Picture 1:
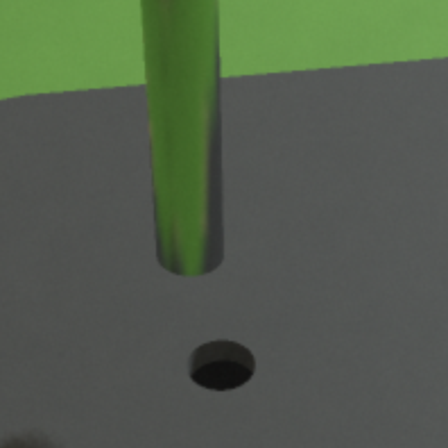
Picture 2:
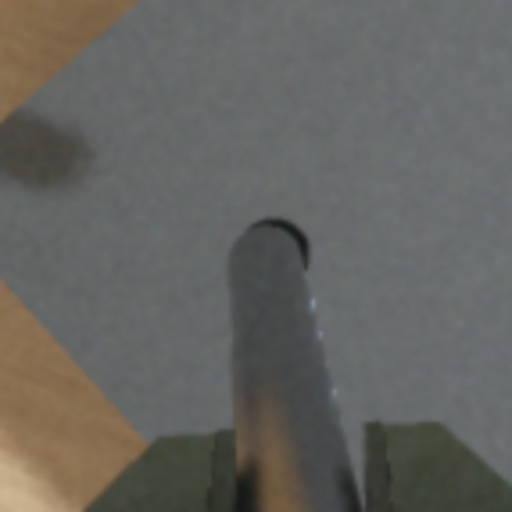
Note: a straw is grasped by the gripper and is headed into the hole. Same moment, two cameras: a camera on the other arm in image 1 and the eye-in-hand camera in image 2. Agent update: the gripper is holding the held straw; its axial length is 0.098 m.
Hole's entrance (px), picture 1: (221, 365)
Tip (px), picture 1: (190, 255)
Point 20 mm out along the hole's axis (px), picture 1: (214, 267)
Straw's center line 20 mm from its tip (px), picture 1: (185, 132)
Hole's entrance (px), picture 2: (273, 255)
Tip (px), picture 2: (264, 262)
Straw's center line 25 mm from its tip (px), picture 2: (271, 312)
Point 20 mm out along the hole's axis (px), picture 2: (265, 292)
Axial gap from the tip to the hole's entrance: 20.5 mm
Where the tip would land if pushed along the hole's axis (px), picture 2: (272, 227)
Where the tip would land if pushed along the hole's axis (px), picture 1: (199, 355)
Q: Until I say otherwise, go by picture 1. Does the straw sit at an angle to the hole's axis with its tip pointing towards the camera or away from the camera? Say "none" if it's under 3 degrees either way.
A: Towards
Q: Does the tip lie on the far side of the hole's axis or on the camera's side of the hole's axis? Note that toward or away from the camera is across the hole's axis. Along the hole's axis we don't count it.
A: Far side
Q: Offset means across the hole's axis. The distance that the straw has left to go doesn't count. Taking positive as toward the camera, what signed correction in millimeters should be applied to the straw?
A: +2.2 mm
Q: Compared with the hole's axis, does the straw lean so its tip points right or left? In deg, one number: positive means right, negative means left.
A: -2
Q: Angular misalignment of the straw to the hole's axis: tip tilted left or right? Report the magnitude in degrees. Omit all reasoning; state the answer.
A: 2 degrees left
